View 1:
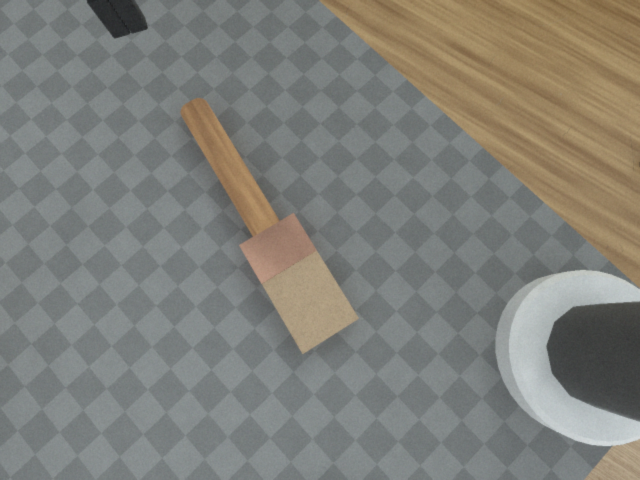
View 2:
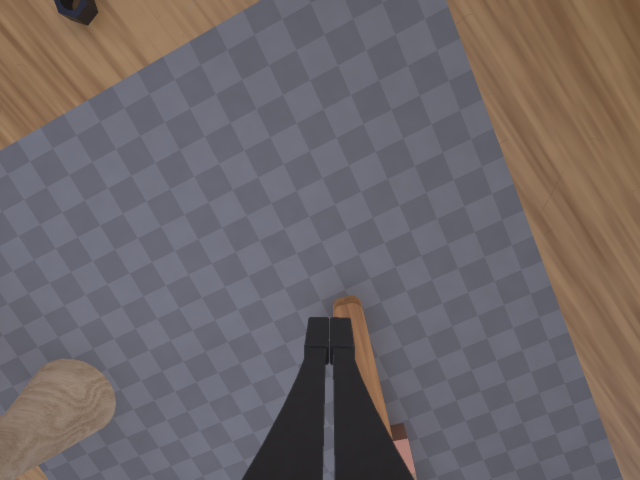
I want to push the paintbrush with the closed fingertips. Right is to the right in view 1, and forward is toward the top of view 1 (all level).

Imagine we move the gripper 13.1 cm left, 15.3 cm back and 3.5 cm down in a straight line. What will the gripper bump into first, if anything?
The cone
